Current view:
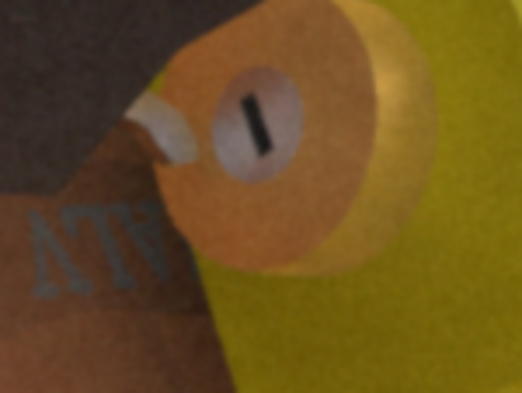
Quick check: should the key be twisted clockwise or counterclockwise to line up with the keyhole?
counterclockwise

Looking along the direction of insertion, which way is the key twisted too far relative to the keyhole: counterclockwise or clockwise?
clockwise

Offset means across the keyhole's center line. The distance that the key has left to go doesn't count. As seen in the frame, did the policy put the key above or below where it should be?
Below

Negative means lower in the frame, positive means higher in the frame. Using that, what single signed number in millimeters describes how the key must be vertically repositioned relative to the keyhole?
+4.3 mm

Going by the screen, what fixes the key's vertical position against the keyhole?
Bring it higher

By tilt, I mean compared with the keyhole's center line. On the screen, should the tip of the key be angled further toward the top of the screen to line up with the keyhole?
Yes

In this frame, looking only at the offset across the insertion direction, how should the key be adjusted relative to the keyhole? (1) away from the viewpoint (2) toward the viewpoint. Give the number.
2

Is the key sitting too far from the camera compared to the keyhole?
Yes

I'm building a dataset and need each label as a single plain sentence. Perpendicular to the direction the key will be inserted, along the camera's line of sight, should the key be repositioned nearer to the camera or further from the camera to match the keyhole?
It should be repositioned nearer to the camera.
